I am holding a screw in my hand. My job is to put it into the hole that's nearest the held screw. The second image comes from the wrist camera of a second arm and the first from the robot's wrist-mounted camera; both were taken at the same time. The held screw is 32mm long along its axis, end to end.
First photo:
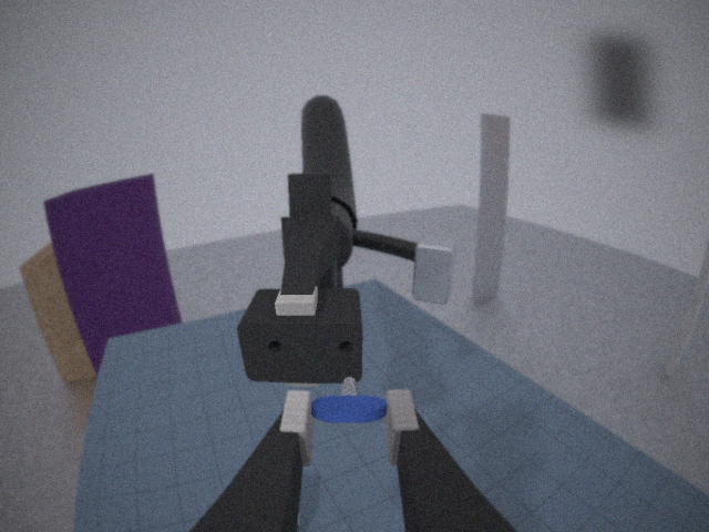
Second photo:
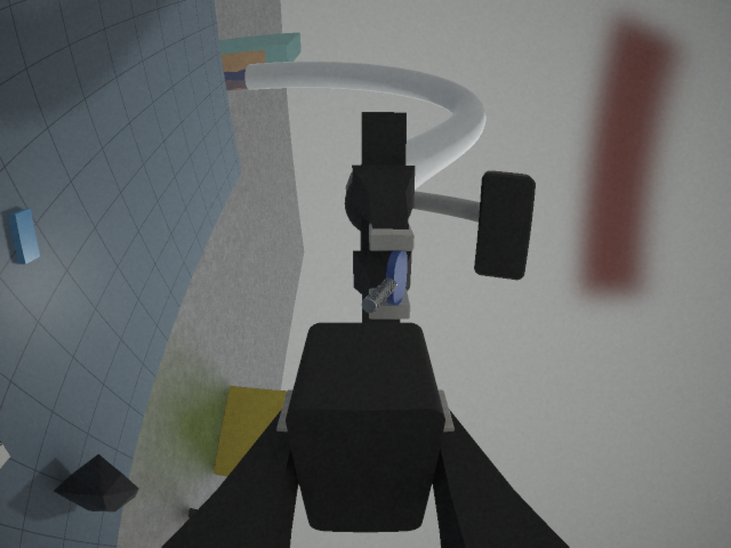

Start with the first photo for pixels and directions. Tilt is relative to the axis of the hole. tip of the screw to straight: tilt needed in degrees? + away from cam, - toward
-24.1°
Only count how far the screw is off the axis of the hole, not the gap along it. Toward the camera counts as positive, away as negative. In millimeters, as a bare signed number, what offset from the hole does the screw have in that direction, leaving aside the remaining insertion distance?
-2.9
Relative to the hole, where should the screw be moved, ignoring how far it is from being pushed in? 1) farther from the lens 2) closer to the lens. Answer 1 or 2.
2
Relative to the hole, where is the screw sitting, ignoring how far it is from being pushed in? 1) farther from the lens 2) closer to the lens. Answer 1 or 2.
1
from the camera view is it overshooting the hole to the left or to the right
to the right
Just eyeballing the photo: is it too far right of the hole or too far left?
It's too far right.
